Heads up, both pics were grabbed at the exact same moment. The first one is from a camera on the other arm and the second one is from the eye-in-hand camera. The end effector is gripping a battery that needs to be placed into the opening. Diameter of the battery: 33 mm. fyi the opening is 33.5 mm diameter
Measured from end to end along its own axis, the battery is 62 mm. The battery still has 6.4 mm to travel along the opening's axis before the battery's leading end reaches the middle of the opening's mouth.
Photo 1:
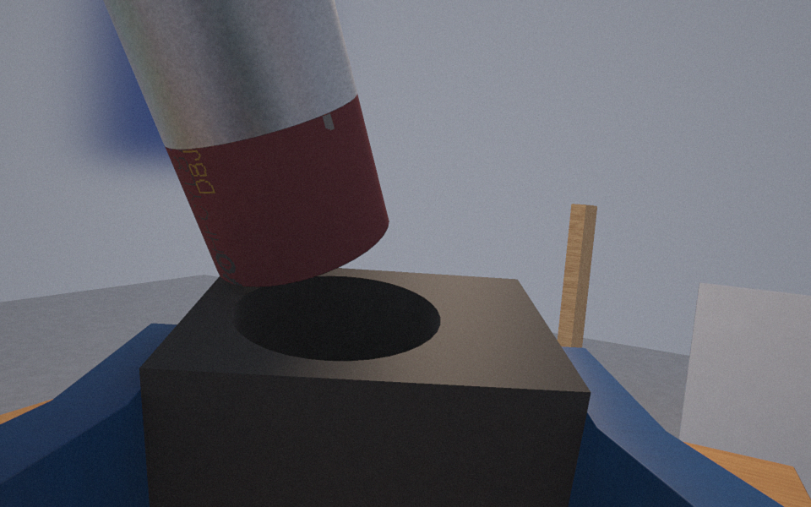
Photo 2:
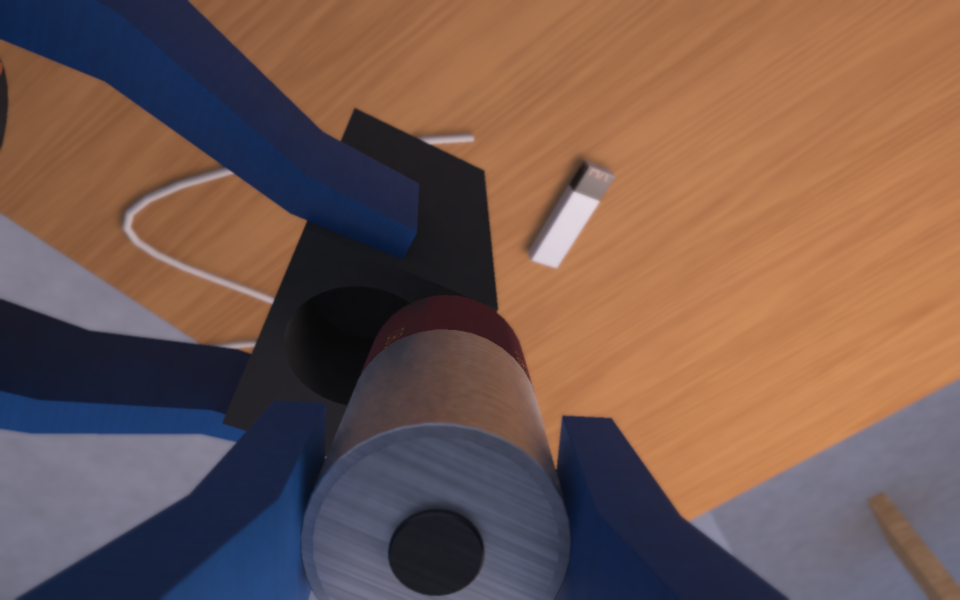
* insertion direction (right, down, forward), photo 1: [-0.08, 0.95, 0.30]
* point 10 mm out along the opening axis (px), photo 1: x=341, y=252
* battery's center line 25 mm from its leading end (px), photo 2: x=444, y=421
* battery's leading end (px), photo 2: x=447, y=370
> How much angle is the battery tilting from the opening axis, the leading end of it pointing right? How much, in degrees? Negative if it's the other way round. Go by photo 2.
+3
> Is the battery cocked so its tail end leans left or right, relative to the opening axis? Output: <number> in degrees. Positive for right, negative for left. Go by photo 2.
-3
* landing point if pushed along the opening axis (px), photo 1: x=303, y=273
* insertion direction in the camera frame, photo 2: [-0.03, -0.55, 0.83]
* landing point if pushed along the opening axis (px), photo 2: x=447, y=351
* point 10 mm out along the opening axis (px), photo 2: x=356, y=380
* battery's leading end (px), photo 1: x=304, y=241
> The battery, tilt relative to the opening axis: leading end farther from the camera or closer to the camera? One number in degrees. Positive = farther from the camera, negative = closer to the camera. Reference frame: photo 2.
+19
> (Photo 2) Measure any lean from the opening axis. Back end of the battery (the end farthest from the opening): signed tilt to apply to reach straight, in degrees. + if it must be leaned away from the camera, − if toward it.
19°
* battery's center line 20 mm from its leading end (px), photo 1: x=270, y=139
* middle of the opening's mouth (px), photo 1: x=338, y=311
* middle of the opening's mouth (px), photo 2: x=362, y=350
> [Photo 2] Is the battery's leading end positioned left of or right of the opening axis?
right
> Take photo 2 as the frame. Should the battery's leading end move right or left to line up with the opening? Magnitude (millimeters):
18.5 mm left
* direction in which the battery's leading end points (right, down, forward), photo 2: [-0.03, -0.25, 0.97]
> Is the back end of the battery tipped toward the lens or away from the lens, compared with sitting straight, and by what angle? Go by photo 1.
Toward the lens, 7°
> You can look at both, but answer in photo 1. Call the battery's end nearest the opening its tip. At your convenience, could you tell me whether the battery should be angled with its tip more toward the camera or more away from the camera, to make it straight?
Toward
